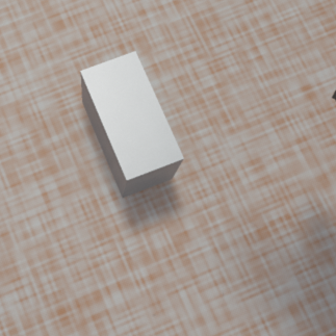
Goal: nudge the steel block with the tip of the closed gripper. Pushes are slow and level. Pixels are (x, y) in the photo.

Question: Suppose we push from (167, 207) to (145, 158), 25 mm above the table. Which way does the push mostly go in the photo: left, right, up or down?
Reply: up

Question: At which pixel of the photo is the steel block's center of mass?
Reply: (128, 127)

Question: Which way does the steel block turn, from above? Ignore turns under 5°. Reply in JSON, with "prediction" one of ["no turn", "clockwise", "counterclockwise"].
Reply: {"prediction": "no turn"}
